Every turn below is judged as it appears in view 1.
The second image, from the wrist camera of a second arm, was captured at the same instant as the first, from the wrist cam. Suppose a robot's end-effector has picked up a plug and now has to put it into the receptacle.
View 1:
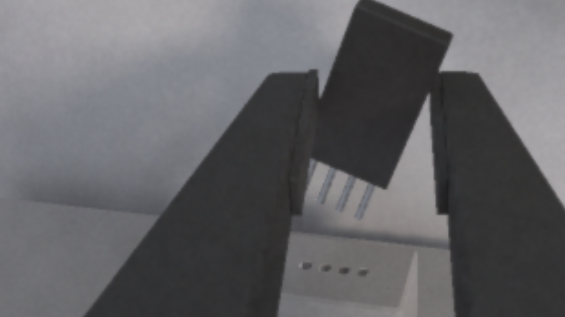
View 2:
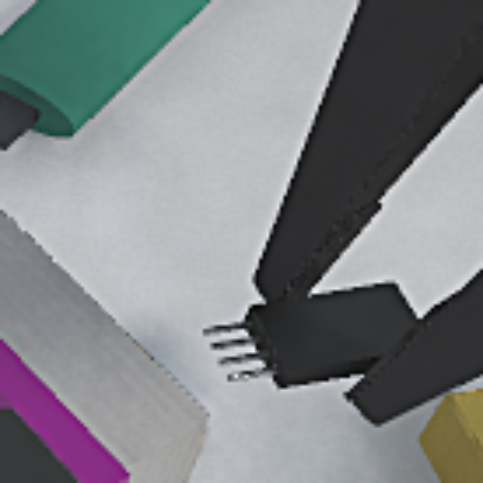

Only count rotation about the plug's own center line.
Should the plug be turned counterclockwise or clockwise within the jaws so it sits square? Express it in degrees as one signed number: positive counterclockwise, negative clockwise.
+12
